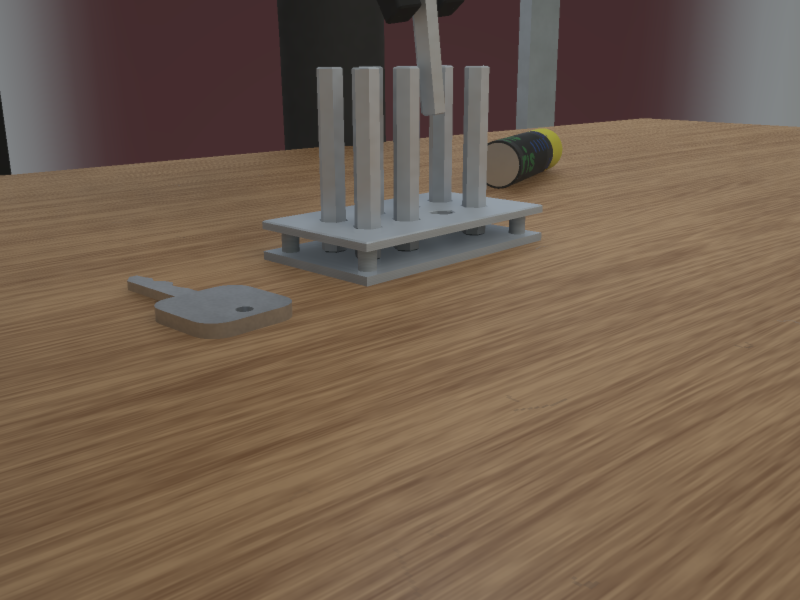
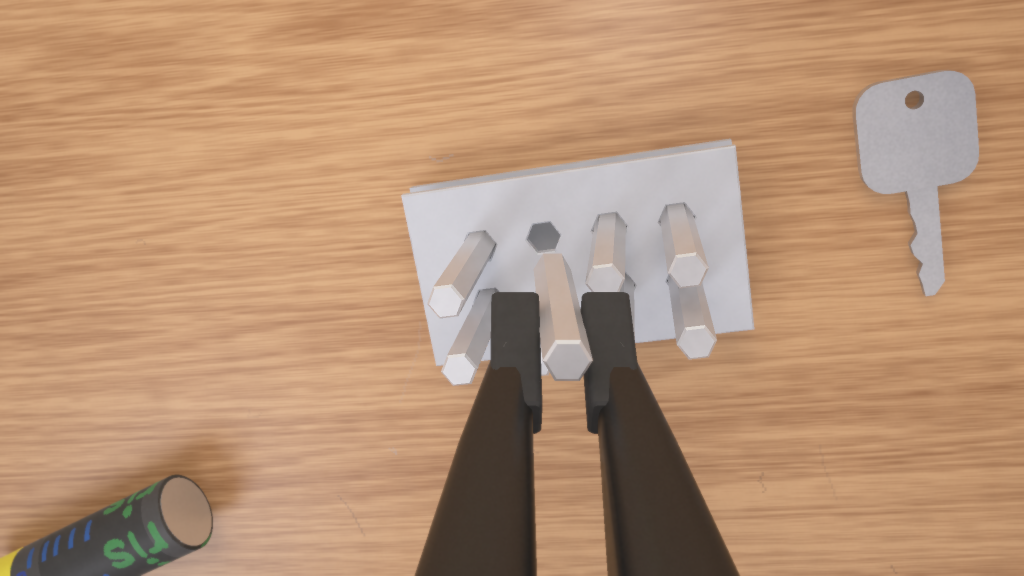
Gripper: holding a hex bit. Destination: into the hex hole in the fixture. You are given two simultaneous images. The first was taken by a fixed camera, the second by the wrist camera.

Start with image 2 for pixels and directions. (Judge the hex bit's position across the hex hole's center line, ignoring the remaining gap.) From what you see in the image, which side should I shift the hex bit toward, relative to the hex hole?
The left
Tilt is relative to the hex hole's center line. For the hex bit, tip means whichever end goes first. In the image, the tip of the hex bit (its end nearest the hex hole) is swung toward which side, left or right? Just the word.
left
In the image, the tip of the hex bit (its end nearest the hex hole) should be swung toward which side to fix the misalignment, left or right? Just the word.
right
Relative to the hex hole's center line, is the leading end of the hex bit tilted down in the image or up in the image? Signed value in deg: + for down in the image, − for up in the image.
0.3
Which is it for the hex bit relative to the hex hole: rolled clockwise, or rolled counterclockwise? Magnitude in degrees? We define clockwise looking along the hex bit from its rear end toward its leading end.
Clockwise, 9.8°
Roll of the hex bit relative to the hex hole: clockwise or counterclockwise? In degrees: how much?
Clockwise, 9.8°
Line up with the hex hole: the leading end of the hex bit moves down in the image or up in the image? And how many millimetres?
Down, 1 mm
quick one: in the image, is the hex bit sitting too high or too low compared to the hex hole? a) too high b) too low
a
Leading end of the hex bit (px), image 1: (433, 113)
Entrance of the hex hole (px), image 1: (441, 211)
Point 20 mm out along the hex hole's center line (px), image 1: (442, 143)
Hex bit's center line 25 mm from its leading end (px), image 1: (425, 21)
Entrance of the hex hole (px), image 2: (543, 238)
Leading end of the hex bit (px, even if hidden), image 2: (552, 268)
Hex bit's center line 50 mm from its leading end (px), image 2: (567, 361)
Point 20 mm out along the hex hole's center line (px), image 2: (535, 261)
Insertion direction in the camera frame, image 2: [0.13, -0.29, 0.95]
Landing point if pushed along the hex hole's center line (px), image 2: (562, 234)
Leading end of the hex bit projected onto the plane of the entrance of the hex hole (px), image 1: (432, 214)
